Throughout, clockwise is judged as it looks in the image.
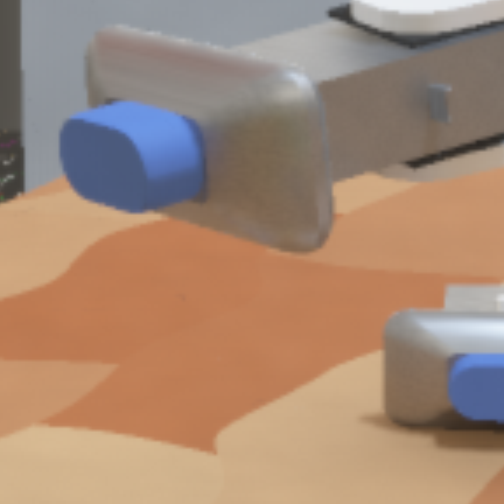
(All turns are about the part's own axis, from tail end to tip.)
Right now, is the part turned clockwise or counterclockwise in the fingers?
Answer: counterclockwise
